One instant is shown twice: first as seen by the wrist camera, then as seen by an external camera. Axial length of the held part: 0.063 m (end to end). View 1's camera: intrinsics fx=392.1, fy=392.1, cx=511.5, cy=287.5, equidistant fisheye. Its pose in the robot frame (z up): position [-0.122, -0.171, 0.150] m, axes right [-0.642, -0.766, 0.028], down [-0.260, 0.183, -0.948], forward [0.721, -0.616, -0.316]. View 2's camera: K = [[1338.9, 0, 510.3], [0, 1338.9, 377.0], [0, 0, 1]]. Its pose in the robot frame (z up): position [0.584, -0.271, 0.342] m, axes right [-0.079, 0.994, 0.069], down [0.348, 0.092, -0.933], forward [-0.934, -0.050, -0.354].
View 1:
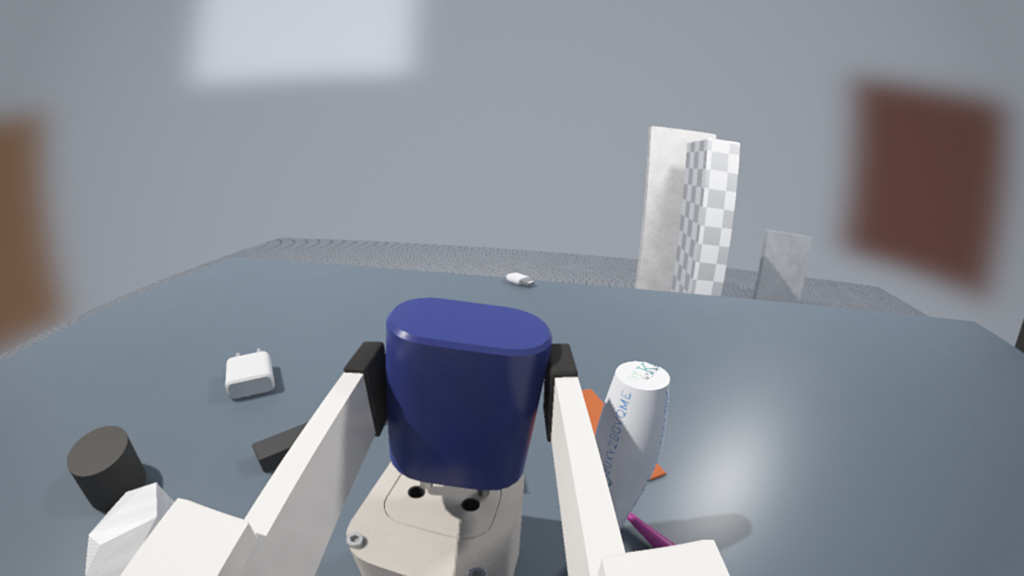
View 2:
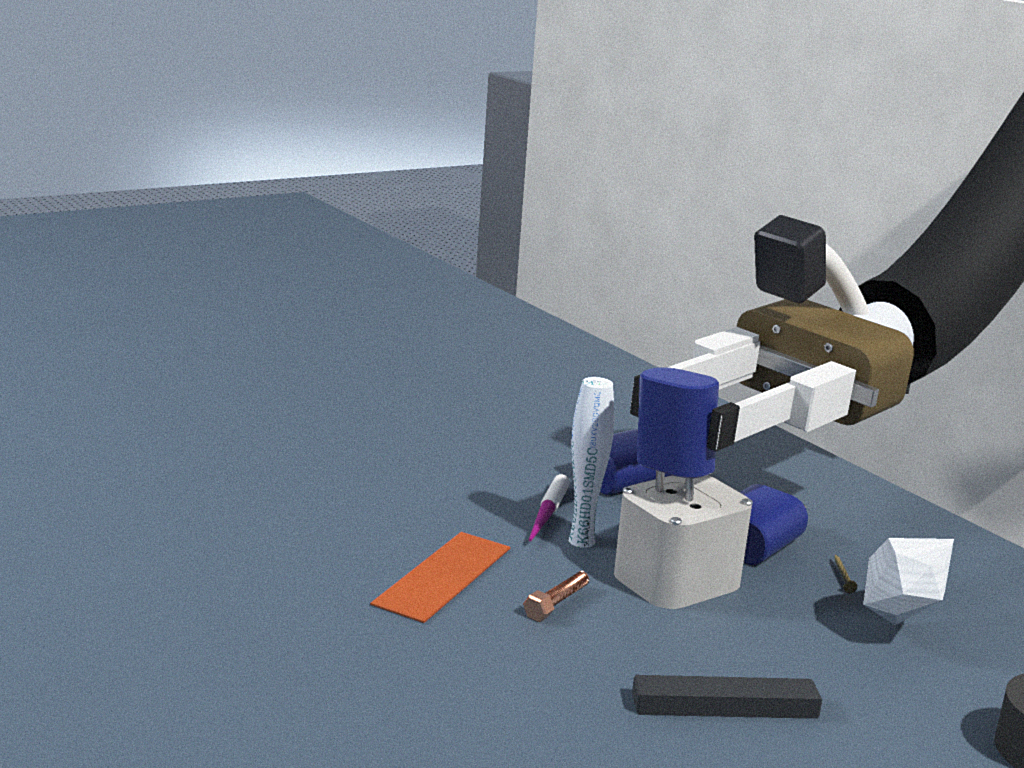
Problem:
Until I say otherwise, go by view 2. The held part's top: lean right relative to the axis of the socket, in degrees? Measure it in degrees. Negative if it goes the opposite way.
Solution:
-4
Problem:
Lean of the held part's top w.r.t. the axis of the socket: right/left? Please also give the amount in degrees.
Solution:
4 degrees left
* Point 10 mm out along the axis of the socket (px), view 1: (440, 478)
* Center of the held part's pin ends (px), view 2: (674, 495)
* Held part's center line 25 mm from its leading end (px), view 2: (676, 449)
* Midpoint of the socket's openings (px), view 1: (442, 498)
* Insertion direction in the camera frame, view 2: [-0.07, 0.93, 0.35]
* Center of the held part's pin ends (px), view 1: (454, 489)
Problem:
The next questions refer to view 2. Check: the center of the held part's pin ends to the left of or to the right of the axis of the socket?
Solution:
Left
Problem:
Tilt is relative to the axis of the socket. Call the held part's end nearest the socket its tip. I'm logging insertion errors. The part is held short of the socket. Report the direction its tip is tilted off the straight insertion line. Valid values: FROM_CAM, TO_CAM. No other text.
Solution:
TO_CAM
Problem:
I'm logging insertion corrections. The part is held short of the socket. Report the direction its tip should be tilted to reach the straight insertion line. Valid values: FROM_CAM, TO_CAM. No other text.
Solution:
FROM_CAM
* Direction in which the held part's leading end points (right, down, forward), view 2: [-0.01, 0.96, 0.26]
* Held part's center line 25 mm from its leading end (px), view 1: (459, 436)
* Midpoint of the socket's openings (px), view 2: (683, 498)
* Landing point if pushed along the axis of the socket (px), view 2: (673, 497)
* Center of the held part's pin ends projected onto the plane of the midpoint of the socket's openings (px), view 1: (454, 492)
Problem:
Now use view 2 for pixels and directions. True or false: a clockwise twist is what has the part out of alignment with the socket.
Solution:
False
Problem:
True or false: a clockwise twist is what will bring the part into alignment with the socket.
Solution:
True
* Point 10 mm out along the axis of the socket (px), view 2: (685, 481)
